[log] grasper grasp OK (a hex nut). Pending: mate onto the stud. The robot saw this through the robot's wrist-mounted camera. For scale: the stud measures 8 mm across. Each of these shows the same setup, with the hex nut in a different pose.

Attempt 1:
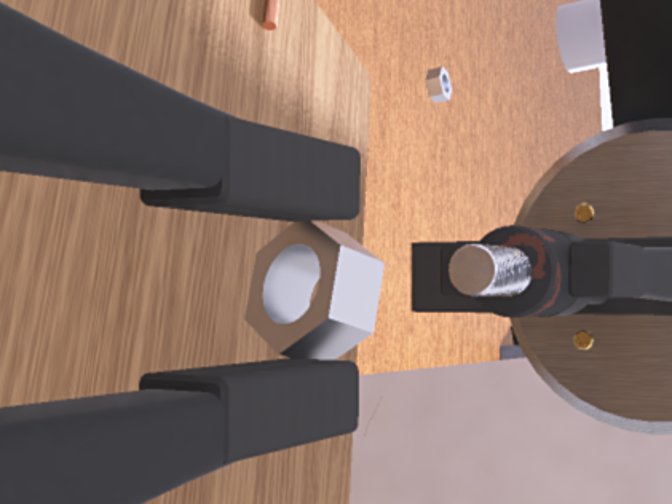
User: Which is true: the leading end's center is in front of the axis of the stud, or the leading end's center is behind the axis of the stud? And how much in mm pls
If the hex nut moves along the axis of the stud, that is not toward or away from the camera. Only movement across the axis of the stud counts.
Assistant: In front, 4.9 mm

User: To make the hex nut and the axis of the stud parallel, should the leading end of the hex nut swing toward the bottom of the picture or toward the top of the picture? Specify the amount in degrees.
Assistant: Up, 14°

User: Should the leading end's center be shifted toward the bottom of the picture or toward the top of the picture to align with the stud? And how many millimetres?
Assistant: Up, 4.1 mm
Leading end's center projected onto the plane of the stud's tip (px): (502, 297)

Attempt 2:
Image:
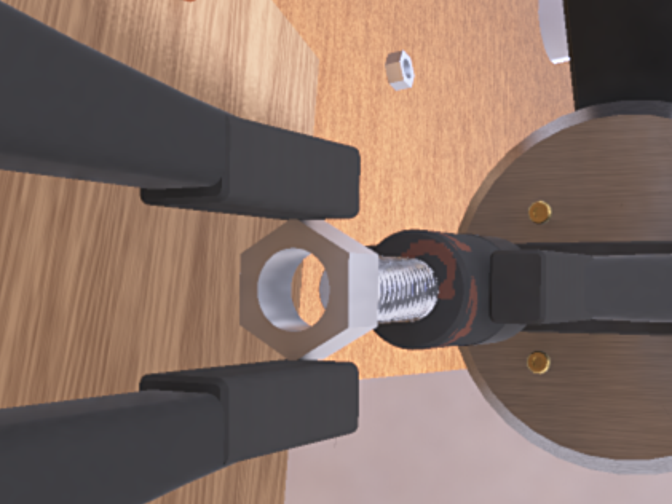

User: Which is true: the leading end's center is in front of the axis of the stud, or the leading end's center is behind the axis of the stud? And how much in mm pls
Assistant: 0.0 mm

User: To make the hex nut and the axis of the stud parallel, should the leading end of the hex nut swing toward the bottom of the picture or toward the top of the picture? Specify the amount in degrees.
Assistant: 0°

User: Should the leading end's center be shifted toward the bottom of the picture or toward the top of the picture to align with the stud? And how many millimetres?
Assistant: 0.0 mm
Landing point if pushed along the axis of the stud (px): (348, 290)

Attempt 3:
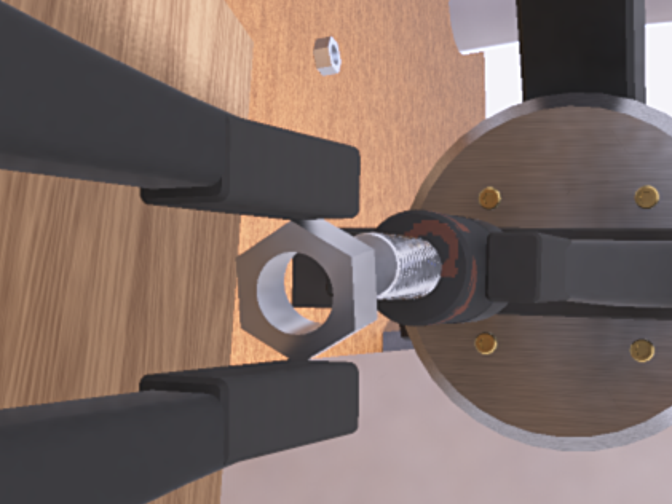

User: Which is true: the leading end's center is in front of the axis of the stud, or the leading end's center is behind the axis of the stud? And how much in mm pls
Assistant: Behind, 1.4 mm

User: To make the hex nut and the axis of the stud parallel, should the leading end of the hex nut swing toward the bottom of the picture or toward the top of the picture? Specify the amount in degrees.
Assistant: Down, 8°

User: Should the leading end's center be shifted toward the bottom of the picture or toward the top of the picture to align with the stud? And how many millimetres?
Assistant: Up, 2.1 mm
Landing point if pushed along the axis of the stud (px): (356, 283)
